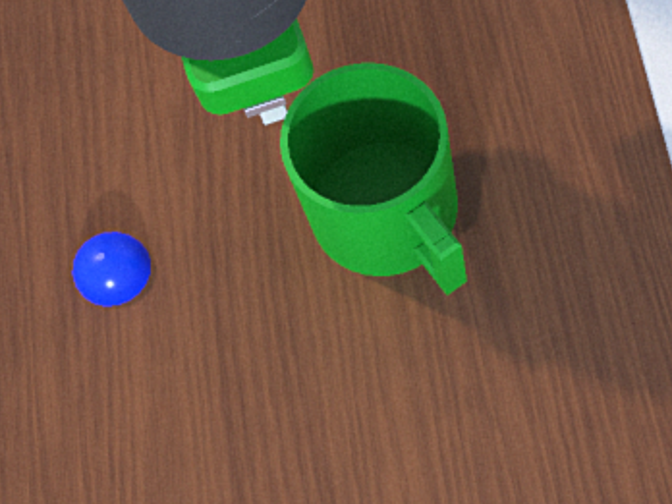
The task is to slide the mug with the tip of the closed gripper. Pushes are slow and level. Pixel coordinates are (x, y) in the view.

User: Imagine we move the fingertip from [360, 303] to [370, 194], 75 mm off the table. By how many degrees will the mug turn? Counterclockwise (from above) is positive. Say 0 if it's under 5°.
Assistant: 0
